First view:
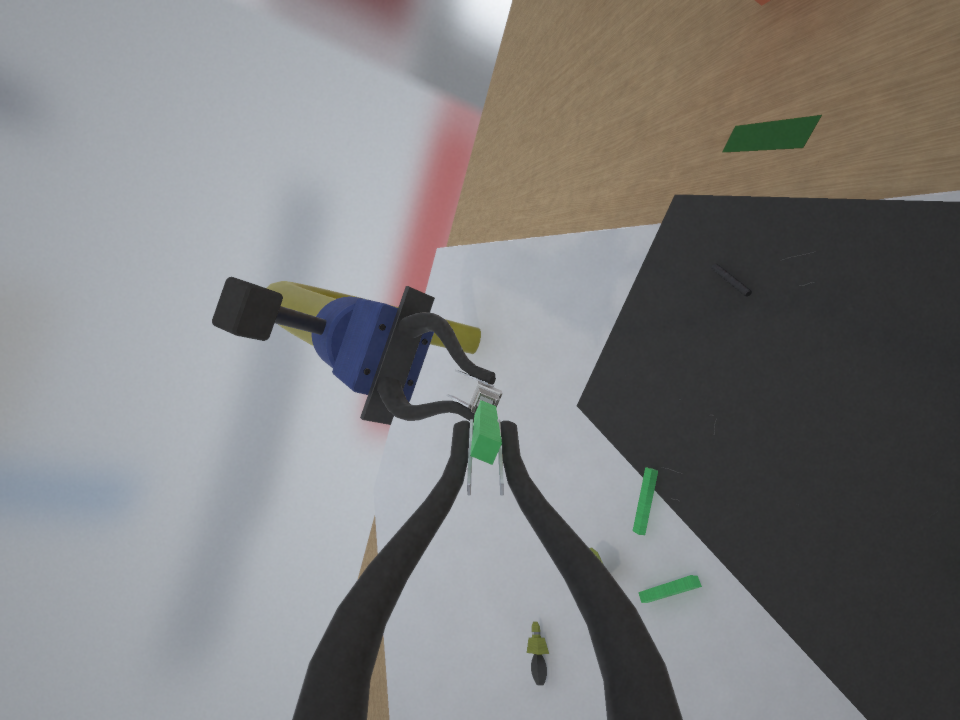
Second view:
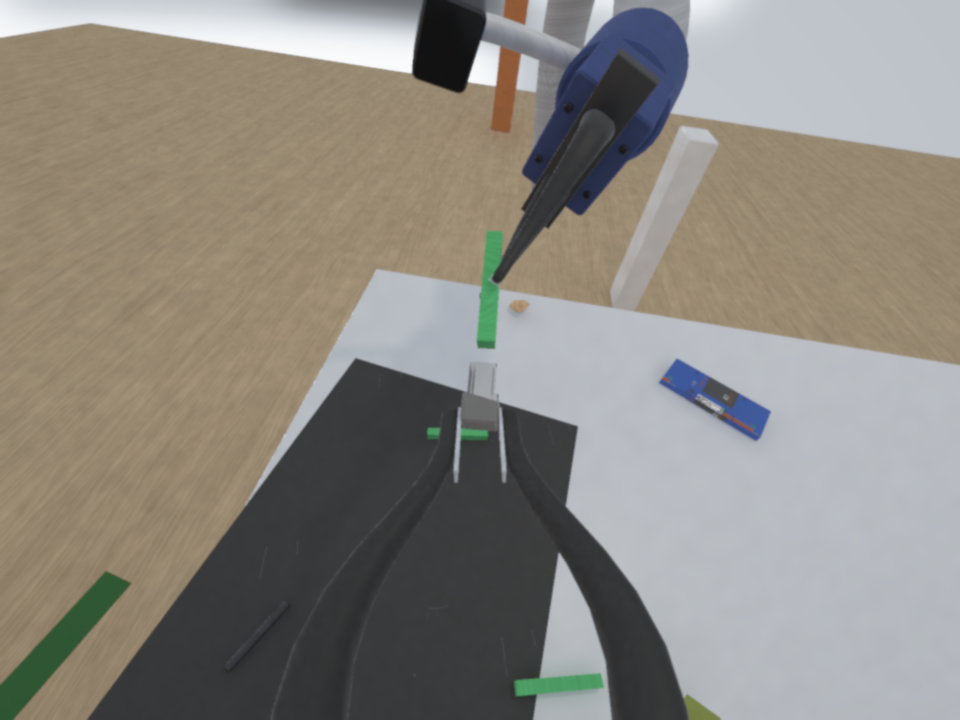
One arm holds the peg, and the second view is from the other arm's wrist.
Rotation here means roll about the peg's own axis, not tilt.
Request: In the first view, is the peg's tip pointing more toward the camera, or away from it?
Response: away

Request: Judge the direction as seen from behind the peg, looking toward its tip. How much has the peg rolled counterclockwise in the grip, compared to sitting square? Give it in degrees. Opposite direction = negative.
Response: -23
